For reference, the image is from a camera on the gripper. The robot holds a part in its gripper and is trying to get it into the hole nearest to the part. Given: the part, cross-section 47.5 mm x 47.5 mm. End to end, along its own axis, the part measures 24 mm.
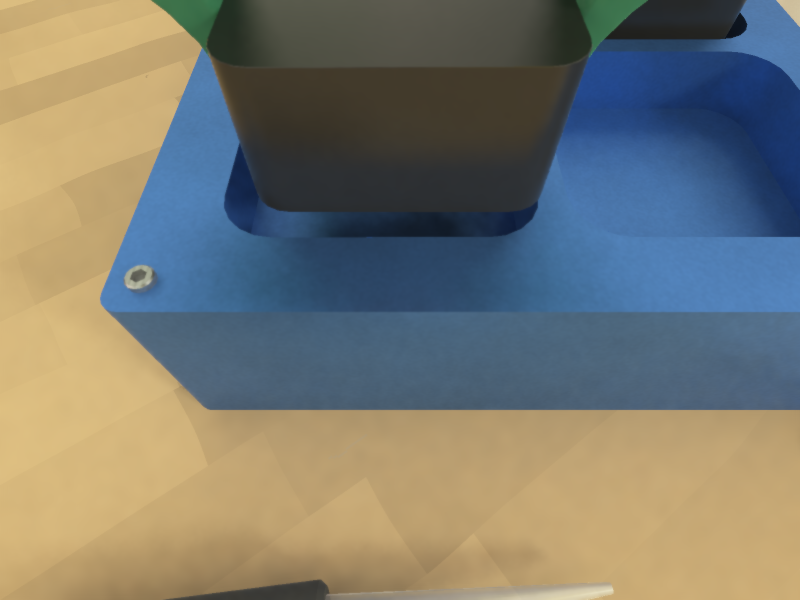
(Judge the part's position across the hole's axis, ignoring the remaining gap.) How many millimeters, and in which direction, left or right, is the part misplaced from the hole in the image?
3.1 mm, right

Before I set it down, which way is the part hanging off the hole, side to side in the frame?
Right

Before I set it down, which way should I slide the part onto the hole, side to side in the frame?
Left
